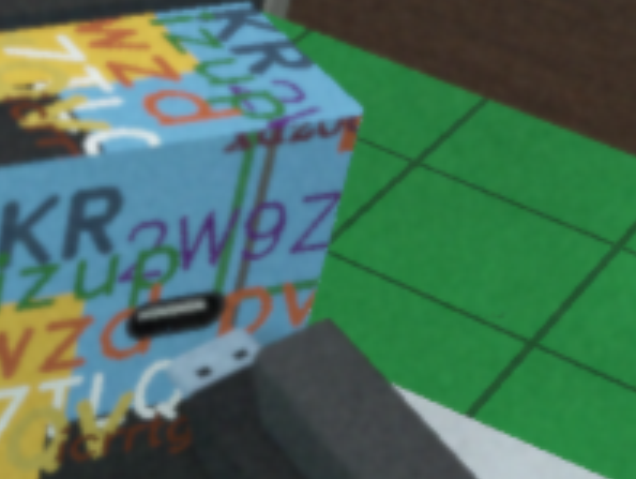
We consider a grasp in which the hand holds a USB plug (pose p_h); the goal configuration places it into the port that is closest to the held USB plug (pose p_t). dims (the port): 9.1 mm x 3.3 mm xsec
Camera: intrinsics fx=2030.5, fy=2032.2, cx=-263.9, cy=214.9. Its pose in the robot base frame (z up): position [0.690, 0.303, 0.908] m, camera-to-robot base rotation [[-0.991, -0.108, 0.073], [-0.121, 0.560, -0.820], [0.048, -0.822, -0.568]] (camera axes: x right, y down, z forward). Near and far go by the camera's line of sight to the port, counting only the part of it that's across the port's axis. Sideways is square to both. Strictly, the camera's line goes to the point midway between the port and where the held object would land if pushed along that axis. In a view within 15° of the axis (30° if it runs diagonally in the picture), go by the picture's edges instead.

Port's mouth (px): (175, 315)
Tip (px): (205, 352)
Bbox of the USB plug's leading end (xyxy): [164, 327, 246, 378]
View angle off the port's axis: 49 degrees
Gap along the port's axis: 5.0 mm
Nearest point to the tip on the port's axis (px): (202, 348)
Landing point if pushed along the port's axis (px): (178, 319)

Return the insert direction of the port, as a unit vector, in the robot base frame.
[0.43, -0.90, 0.00]

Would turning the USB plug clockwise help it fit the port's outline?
Yes.

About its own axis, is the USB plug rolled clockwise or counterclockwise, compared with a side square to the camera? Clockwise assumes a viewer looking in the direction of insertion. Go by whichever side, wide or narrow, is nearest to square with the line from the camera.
Clockwise

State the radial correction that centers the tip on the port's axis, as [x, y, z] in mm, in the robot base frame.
[0.3, 0.2, 0.5]

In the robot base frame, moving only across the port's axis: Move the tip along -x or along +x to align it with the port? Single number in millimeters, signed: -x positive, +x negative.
-0.3

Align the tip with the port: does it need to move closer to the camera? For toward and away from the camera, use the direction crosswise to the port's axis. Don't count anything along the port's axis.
Yes
